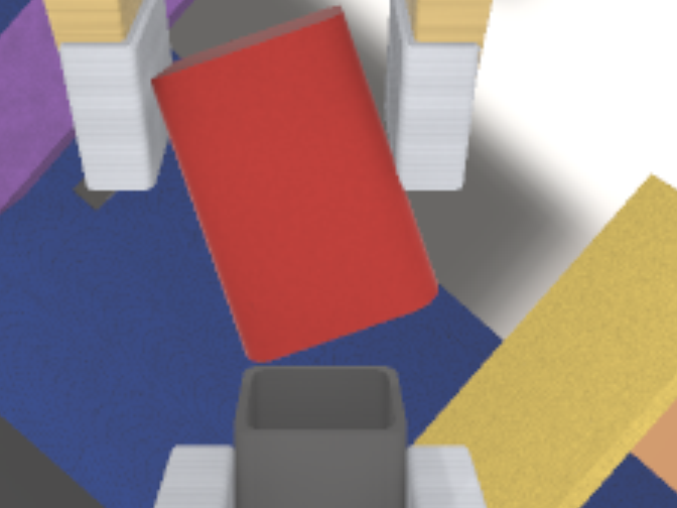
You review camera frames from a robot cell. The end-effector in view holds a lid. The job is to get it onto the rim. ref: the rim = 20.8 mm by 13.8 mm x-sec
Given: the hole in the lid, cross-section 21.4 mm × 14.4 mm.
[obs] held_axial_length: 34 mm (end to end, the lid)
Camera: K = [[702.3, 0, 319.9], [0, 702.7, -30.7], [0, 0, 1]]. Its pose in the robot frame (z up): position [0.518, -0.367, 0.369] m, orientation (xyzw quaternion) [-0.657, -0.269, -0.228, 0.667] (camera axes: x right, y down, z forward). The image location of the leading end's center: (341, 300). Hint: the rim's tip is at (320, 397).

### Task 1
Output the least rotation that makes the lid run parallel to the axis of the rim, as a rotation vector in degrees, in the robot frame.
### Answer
[-1, 19, 0]

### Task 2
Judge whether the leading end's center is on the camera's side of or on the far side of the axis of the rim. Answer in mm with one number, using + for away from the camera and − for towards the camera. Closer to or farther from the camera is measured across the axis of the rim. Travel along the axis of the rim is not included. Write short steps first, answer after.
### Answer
Leading end at (341, 300), rim at (320, 397)
Gap along the axis ≈ 13.5 mm
Pushed straight on, it lands at (341, 408)
Its miss has a component of 11.2 px towards the camera
Scale that way ≈ 5.02 px/mm
Offset = 11.2 / 5.02 = 2.2 mm
Answer: -2.2

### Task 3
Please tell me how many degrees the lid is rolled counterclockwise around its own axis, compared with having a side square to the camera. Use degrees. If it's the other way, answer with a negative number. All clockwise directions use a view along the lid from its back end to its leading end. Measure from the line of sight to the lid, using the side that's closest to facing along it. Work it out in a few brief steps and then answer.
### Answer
Across its leading end, its midline runs from (251, 331) to (432, 269)
Square to the camera, that would run from (250, 338) to (429, 264)
So it's rolled about 8° clockwise
Answer: -8

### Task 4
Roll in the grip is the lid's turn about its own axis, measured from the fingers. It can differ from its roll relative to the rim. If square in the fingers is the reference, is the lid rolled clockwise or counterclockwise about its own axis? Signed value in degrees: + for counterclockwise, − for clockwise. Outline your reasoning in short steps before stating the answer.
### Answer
Across its leading end, its midline runs from (251, 331) to (432, 269)
Square in the fingers, that would run from (251, 331) to (432, 269)
So it's rolled about 0°
Answer: 0

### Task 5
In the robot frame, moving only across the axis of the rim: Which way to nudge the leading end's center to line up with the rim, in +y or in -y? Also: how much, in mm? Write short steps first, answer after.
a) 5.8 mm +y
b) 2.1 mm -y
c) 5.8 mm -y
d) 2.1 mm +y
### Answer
Move right ≈ -2.7 mm, along [0.75, 0.03, 0.66]
Move away from the camera ≈ 2.2 mm, along [-0.06, 1.00, 0.01]
y: -2.7 × 0.03 + 2.2 × 1.0 = 2.1 mm
Answer: d

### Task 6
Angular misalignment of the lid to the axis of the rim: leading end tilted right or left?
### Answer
right

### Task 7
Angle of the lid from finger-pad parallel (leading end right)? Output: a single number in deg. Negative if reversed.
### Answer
19

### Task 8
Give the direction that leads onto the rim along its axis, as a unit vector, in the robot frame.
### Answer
[0.66, 0.05, -0.75]

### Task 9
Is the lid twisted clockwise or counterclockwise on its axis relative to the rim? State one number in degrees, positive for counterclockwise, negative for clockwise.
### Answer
0
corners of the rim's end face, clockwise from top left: (244, 365), (395, 365), (408, 433), (232, 433)
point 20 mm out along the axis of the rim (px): (320, 241)
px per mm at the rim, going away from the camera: 4.9
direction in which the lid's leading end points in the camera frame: [0.33, 0.94, 0.02]
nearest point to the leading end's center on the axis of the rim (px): (320, 291)
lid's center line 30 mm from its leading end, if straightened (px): (341, 59)
